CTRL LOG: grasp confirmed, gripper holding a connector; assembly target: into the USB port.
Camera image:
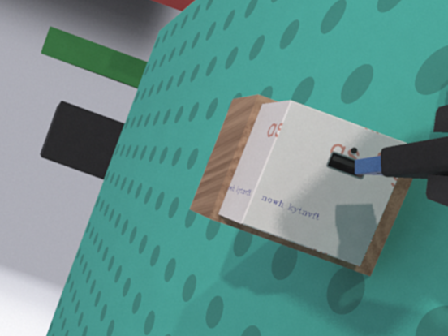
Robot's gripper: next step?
Swing the connector's back end 10° toward the bottom of the picture and 3° nearer to the camera, pivoting on its tip. Twist it 17° clockwise, as seen from its back end. Then slide it straight in.

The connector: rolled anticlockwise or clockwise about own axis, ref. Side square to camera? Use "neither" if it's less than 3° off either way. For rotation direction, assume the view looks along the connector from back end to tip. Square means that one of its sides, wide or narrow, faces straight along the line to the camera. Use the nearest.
clockwise
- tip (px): (373, 167)
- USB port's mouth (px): (347, 165)
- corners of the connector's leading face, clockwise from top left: (354, 159), (392, 161), (392, 176), (354, 174)
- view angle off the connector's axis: 40°
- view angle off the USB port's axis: 34°
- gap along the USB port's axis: 11.9 mm
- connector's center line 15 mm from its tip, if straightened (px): (413, 171)
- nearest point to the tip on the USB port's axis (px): (373, 167)
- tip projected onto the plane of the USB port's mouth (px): (347, 165)
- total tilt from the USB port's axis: 11°
